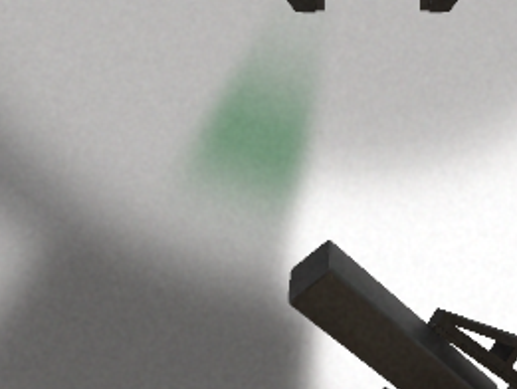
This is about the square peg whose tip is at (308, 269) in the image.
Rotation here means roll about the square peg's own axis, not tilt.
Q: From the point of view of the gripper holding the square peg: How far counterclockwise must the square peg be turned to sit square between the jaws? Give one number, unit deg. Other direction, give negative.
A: -28
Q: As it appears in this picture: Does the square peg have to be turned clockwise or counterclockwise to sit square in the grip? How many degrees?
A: counterclockwise, 28 deg
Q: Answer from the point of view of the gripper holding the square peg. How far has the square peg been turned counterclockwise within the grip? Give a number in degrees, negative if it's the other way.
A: 28
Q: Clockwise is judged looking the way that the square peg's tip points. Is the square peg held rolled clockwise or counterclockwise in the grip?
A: counterclockwise
